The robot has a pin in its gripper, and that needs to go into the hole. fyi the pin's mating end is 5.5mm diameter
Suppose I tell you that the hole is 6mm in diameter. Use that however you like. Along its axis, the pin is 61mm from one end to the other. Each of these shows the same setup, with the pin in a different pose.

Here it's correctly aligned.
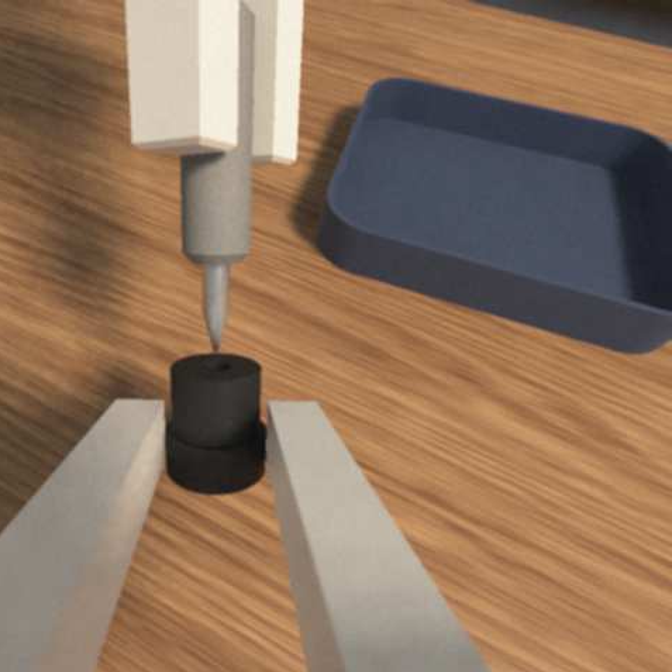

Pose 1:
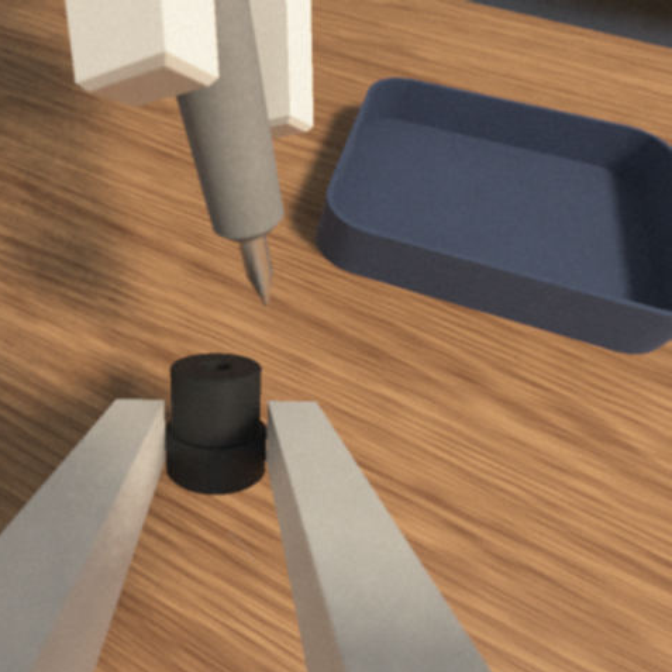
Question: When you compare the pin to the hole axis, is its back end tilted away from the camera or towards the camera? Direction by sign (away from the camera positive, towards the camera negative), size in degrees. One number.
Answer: -26.8
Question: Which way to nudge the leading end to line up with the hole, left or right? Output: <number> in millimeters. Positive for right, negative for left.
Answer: -10.4
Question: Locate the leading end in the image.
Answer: (266, 305)
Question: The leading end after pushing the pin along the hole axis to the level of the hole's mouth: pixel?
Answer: (264, 358)

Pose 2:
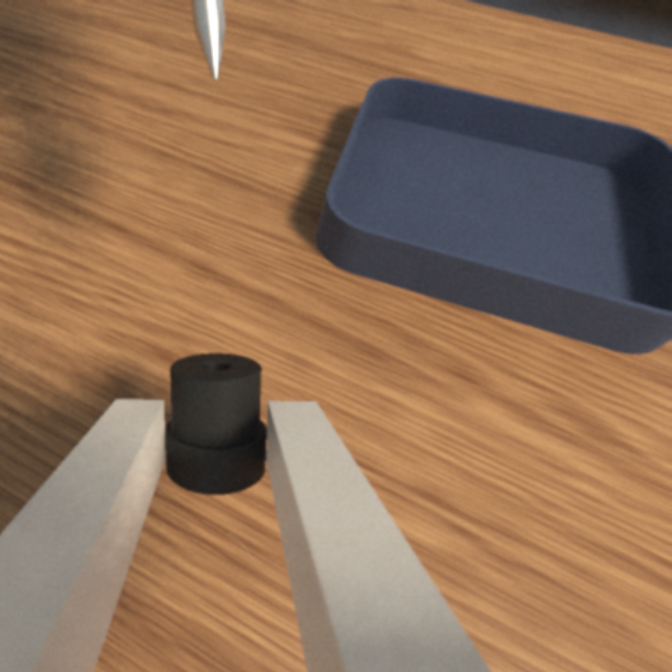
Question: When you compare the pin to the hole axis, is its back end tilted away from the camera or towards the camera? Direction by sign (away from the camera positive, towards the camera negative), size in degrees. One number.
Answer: +6.5
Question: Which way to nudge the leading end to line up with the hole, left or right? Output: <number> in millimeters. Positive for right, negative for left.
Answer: 0.0
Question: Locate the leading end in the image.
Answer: (215, 79)
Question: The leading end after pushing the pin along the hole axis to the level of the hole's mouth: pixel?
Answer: (215, 365)
